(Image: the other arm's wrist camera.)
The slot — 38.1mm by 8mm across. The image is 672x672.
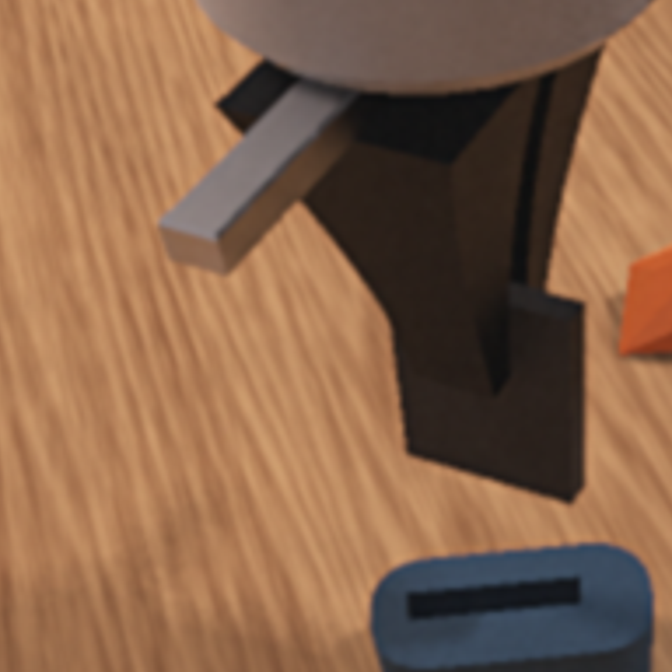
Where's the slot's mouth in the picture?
[494, 598]
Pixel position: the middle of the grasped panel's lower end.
[494, 471]
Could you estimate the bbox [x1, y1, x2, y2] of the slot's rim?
[405, 575, 583, 621]
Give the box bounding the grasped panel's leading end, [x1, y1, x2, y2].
[405, 437, 585, 506]
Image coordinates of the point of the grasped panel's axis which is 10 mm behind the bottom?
[492, 430]
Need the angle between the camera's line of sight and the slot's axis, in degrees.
39.9
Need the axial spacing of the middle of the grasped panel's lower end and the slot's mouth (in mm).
34.3
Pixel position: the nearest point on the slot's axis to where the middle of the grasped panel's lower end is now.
[480, 485]
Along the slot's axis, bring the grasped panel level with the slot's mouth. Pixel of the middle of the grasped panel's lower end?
[507, 584]
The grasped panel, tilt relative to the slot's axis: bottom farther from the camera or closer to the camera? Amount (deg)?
5.1 degrees closer
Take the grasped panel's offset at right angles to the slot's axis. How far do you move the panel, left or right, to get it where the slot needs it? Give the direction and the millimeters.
3.1 mm left
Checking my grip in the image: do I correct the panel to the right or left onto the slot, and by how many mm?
Left, 3.1 mm
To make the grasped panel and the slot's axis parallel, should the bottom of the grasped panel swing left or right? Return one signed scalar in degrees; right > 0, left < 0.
+2.2
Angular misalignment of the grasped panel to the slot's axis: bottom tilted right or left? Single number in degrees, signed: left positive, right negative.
+2.2
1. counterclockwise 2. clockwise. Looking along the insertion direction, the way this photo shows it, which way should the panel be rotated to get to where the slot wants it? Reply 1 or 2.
1
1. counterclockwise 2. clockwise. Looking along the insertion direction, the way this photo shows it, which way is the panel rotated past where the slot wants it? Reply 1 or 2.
2
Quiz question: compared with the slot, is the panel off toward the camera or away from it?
Away from it
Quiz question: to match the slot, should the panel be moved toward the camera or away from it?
Toward it
